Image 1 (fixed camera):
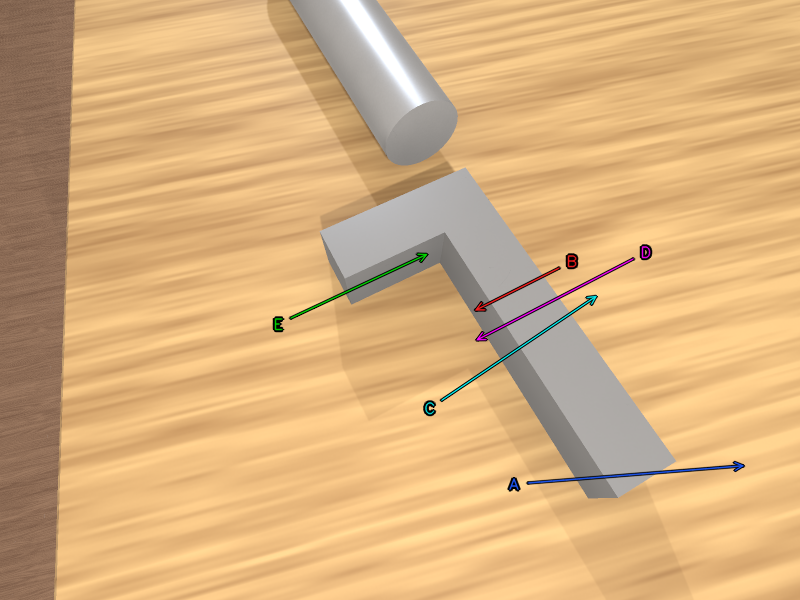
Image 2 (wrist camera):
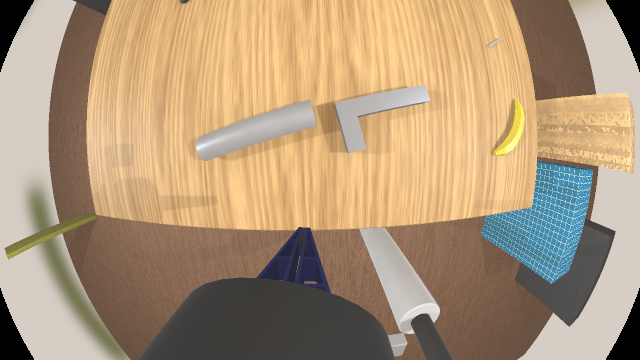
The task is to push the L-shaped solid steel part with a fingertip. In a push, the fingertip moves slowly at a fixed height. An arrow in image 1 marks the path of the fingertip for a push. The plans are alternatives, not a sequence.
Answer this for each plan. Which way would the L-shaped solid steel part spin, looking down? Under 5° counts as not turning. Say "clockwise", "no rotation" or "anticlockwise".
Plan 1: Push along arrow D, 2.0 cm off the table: clockwise
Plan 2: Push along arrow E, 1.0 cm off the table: clockwise
